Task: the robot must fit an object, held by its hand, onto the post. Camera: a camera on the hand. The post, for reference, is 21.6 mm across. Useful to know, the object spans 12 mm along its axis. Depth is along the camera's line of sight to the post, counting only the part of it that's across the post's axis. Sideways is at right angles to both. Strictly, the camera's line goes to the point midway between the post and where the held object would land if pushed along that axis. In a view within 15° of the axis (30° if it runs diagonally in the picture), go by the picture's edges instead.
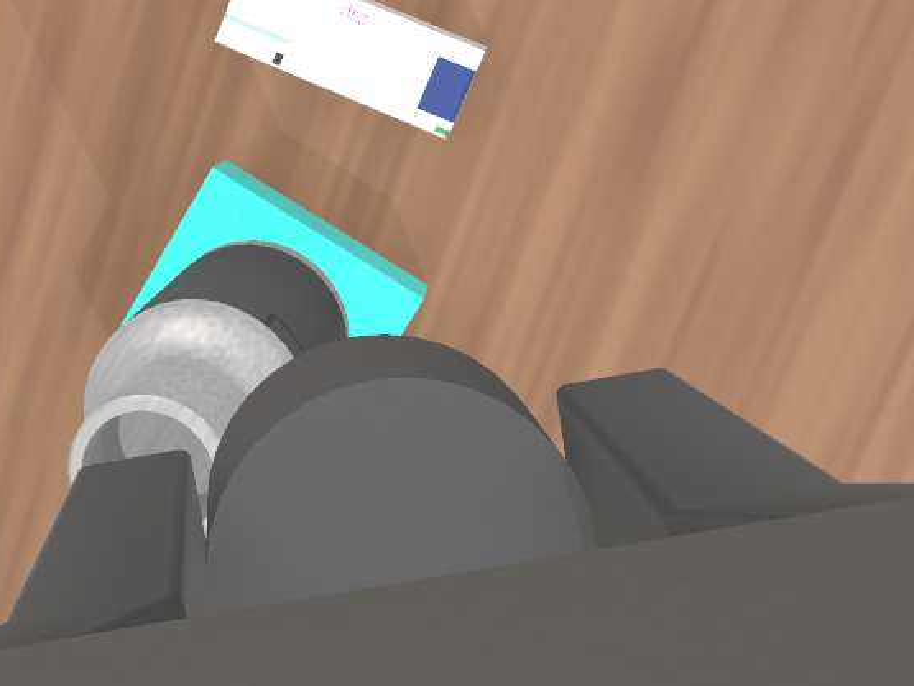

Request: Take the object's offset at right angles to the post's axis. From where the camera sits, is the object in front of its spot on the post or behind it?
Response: in front
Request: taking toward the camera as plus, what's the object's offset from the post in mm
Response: +36.8 mm
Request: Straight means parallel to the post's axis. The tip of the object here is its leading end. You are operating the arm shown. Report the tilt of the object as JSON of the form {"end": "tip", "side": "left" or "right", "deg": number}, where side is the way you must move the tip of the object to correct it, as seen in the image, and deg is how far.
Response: {"end": "tip", "side": "right", "deg": 11}
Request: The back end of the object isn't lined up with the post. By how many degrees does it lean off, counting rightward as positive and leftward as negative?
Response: +11°
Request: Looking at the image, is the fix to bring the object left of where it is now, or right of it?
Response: The fix is to bring it left.
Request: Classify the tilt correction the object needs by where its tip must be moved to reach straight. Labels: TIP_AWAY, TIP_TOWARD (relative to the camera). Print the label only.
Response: TIP_TOWARD
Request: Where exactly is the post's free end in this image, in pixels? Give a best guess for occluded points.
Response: [147, 478]
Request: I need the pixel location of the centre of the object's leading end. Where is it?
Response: [380, 502]
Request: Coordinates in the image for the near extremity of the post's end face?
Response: [184, 411]
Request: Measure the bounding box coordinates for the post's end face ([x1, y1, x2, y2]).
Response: [70, 399, 227, 555]
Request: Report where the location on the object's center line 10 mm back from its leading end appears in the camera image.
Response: [397, 553]
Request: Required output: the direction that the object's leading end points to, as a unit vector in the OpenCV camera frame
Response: [0.00, -0.12, 0.99]
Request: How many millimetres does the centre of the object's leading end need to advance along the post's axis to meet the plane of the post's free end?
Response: 57.2 mm
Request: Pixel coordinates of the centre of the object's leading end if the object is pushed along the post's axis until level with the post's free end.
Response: [434, 317]
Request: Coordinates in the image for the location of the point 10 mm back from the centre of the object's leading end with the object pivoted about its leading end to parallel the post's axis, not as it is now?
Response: [365, 555]
